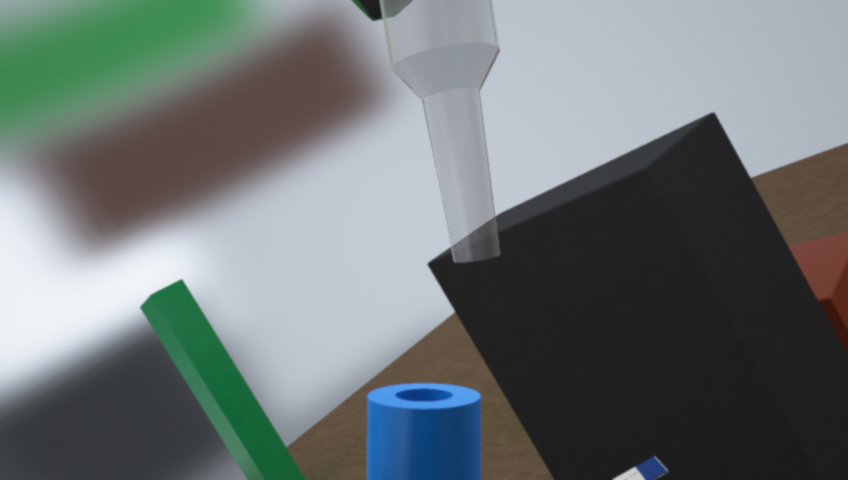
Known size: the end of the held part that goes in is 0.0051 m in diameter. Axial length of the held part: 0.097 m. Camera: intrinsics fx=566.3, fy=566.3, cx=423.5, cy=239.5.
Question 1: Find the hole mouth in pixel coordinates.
x=424, y=394

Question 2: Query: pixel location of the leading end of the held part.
x=476, y=258

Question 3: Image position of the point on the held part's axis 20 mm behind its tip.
x=440, y=31

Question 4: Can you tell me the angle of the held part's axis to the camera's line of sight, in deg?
84°

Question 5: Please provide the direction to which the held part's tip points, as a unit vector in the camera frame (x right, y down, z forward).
[0.16, 0.99, 0.05]

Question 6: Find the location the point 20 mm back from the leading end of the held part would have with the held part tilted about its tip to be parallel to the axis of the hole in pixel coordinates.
x=475, y=37

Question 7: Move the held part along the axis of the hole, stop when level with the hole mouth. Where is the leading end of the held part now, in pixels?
x=477, y=406

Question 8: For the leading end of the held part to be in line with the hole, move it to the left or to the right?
Left

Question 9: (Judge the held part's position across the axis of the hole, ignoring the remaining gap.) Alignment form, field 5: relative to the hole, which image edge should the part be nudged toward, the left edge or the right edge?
Left edge

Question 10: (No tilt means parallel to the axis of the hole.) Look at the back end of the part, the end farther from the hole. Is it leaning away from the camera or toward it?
Toward it

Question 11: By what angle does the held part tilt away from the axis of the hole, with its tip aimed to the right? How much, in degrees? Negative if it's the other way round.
9

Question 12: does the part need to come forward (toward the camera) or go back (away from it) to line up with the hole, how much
back, 4.4 mm

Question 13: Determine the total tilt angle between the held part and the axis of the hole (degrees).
11°
